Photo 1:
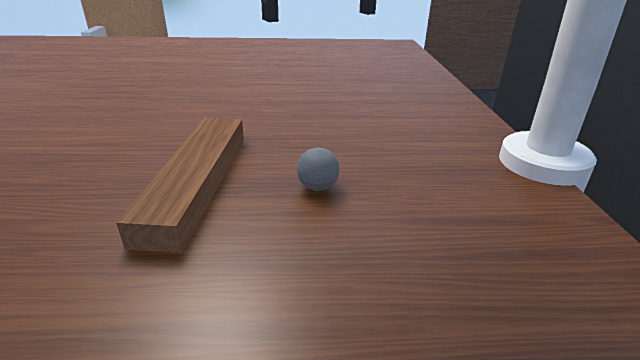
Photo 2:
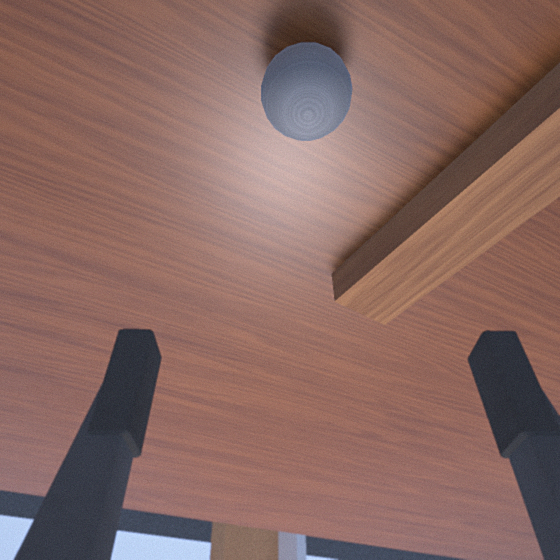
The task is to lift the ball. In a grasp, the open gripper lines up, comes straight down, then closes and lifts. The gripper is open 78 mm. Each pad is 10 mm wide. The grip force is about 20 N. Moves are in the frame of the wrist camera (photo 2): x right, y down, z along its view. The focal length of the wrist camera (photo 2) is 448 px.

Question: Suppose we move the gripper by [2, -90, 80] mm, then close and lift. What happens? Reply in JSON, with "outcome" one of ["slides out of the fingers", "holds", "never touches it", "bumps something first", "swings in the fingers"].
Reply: {"outcome": "slides out of the fingers"}
